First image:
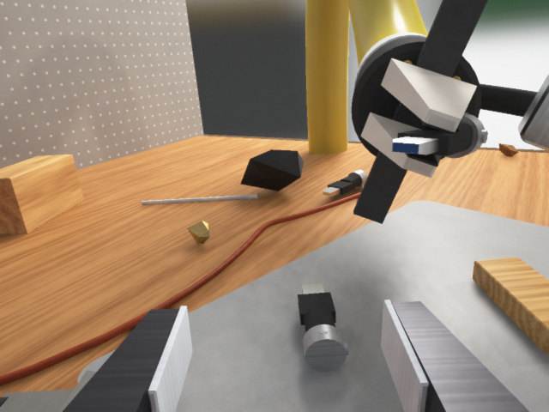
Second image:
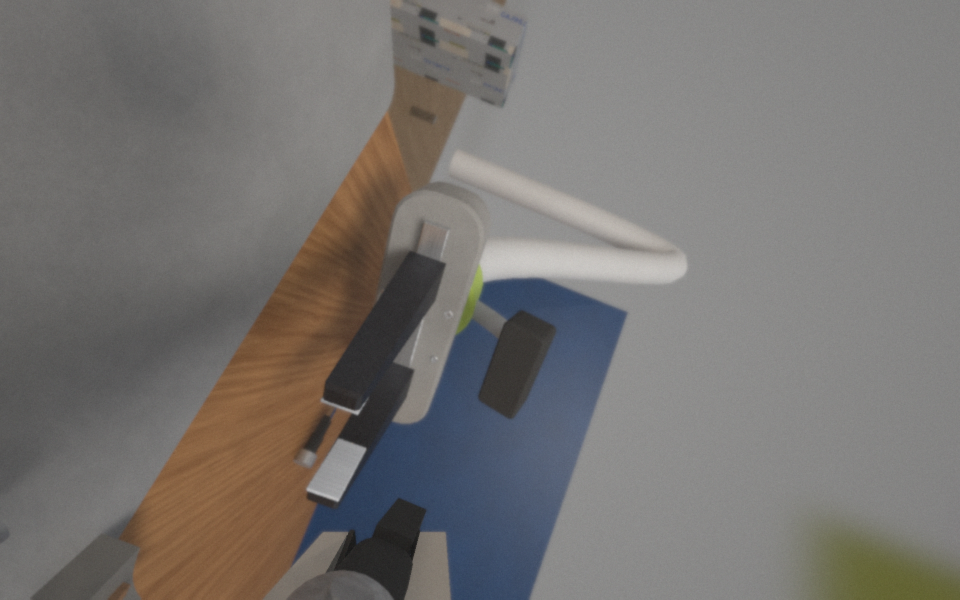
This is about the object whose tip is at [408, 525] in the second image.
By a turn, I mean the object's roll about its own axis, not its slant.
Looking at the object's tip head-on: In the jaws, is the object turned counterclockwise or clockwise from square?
Counterclockwise
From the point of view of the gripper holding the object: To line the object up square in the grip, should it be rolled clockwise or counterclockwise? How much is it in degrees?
Counterclockwise, 21°
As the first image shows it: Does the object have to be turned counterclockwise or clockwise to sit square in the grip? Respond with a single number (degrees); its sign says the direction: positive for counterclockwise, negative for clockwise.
-21
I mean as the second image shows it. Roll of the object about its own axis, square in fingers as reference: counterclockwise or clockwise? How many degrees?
Clockwise, 21°
